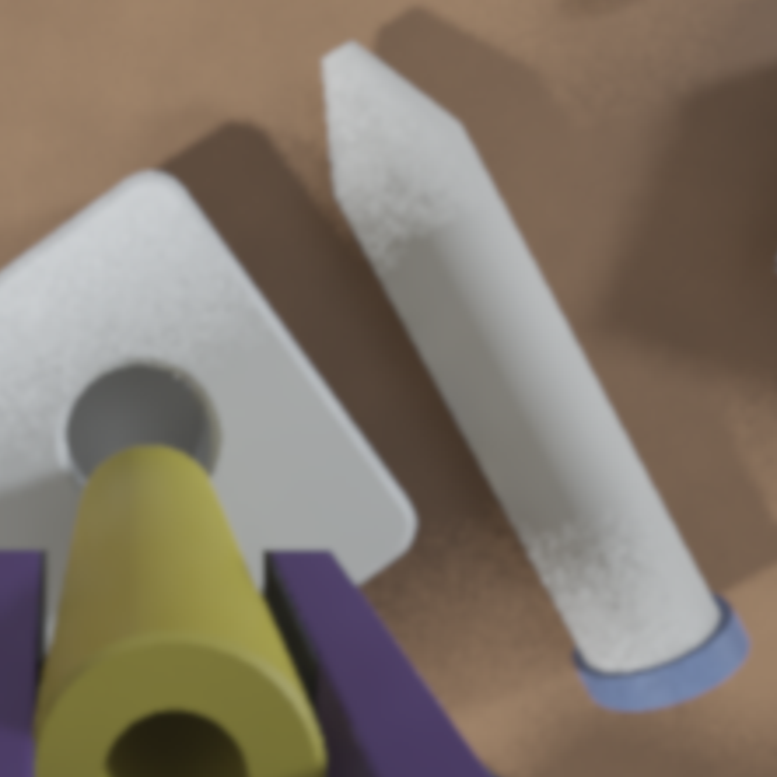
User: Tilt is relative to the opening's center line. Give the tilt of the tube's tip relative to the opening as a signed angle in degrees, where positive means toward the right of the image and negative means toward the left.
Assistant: +3°
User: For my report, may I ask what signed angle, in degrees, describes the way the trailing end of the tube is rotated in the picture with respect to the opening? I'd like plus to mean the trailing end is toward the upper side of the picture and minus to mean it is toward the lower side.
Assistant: -2°
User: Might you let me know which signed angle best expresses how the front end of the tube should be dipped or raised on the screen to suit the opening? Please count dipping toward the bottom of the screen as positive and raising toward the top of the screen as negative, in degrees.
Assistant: +2°
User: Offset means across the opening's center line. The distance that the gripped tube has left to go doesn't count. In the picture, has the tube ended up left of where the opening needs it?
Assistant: No
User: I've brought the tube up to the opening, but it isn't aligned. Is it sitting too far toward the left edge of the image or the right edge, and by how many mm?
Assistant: The right edge, 1.6 mm
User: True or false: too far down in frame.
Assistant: True
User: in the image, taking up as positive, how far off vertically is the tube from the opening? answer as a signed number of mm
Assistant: -12.5 mm
